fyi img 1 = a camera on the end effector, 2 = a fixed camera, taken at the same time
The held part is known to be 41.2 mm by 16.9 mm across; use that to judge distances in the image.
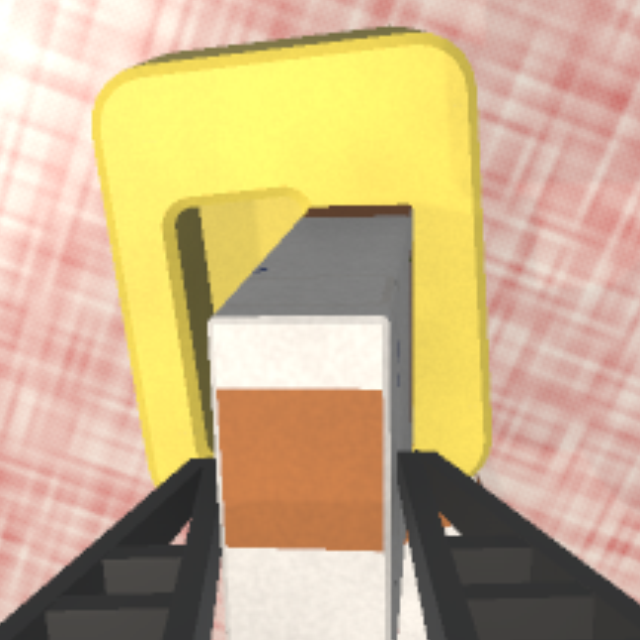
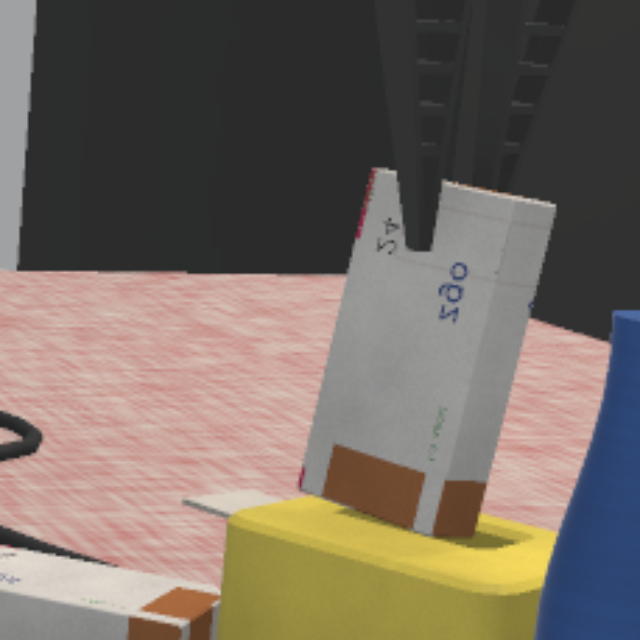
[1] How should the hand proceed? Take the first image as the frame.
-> Tilt the held part's back end 7.4° to the right and 3.1° away from the viewer, pivoting on its tip. Roll it 4.0° anticlockwise, as seen from its back end. Shift the held part 18.7 mm to the left and 2.0 mm away from the viewer. Then push it straight in.

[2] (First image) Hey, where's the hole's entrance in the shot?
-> (252, 336)

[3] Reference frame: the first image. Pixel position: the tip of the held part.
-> (362, 329)

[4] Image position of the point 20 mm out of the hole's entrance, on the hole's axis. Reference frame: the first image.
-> (247, 374)

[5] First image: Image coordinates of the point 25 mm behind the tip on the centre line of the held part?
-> (349, 370)

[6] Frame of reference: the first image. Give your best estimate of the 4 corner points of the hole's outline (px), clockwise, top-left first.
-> (171, 211), (300, 196), (327, 452), (208, 463)

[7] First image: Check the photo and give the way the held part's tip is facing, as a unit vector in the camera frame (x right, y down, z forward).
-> [0.15, -0.30, 0.94]

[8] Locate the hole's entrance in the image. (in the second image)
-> (424, 521)

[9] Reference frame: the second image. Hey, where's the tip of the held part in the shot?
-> (383, 513)

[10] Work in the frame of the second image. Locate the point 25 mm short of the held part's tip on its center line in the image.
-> (408, 412)

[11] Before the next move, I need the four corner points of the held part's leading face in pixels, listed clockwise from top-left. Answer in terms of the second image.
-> (298, 490), (339, 491), (471, 538), (430, 537)

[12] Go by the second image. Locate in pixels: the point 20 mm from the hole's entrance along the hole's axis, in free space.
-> (433, 441)

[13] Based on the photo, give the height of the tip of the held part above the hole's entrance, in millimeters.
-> 4.4

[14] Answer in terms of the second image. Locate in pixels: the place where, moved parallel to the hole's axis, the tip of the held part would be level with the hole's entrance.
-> (381, 531)

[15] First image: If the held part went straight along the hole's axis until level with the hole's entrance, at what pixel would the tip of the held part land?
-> (360, 321)

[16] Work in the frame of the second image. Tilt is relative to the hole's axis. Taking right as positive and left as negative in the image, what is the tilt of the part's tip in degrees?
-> -6.9°
